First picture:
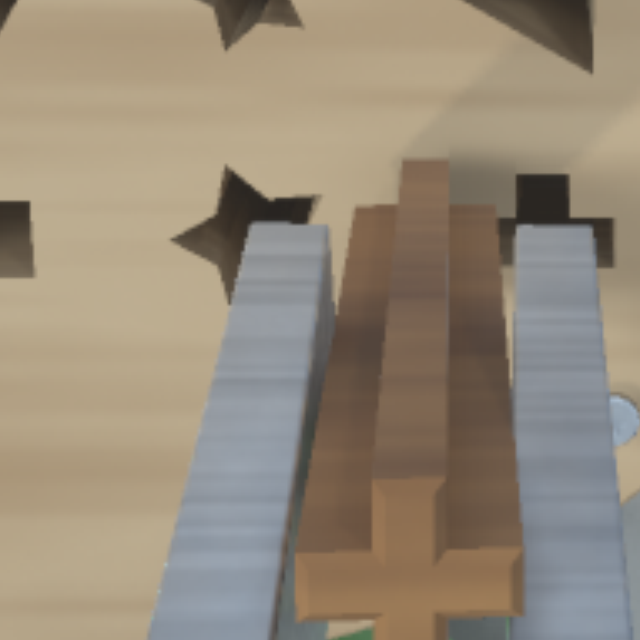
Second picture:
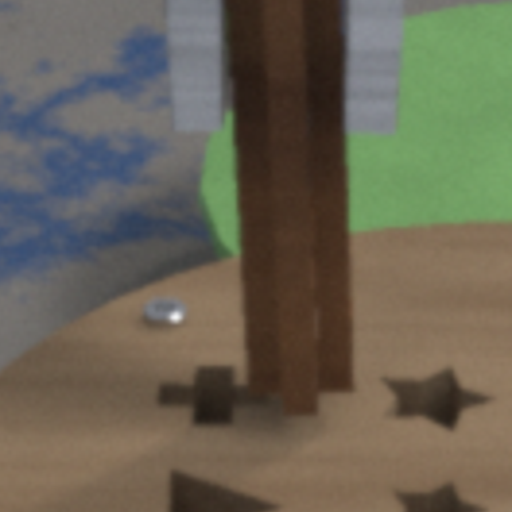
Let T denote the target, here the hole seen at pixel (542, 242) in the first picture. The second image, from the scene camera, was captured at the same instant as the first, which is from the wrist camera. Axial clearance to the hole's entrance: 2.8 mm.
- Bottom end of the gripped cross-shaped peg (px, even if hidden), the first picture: [426, 225]
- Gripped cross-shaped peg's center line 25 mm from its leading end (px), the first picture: [422, 306]
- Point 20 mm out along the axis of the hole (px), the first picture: [542, 332]
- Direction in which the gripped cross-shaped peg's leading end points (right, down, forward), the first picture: [-0.13, -0.24, 0.96]
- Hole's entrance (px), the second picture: [213, 395]
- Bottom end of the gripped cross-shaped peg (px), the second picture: [301, 387]
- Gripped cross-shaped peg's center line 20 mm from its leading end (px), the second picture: [295, 240]
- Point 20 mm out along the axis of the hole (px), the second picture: [212, 239]
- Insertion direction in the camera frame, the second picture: [-0.02, 0.81, 0.59]
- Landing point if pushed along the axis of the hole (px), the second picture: [301, 408]
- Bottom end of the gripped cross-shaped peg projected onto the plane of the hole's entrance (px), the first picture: [427, 213]

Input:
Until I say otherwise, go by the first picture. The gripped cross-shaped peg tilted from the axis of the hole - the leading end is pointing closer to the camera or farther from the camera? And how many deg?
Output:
6 degrees farther

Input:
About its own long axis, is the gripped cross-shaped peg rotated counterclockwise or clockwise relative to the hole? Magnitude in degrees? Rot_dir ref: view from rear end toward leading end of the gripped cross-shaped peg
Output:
0 degrees

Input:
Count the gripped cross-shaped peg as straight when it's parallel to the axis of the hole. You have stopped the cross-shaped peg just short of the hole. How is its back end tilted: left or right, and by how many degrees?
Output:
Right, 2°

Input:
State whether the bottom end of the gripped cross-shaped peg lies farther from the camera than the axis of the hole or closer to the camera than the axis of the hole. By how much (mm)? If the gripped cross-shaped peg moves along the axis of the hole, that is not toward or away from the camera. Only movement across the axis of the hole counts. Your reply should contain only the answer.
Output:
2 mm closer

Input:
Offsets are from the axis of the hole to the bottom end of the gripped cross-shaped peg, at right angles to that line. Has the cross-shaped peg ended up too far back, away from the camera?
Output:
No

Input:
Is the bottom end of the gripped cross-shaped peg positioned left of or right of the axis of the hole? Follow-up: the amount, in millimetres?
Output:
10 mm left

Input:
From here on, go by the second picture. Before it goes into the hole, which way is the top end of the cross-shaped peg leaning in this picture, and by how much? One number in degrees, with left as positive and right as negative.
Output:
2°

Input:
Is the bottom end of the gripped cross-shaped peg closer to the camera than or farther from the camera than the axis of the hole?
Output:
Closer

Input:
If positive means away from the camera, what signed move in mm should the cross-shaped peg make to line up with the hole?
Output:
+3 mm
